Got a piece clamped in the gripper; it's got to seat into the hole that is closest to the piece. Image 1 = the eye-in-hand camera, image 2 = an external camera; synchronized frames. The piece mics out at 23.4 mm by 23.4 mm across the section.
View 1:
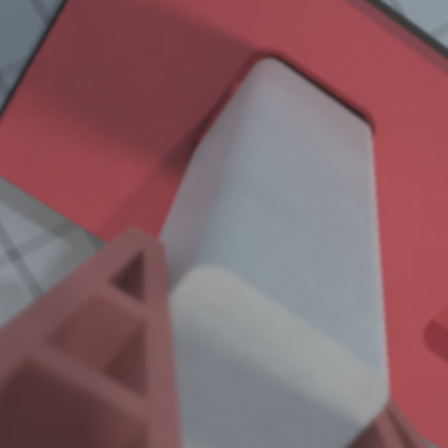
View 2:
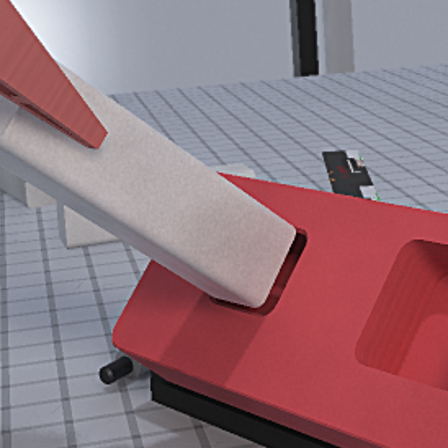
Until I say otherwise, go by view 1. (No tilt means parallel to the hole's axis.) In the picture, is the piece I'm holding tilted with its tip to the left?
No
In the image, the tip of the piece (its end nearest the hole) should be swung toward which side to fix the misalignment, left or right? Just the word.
left
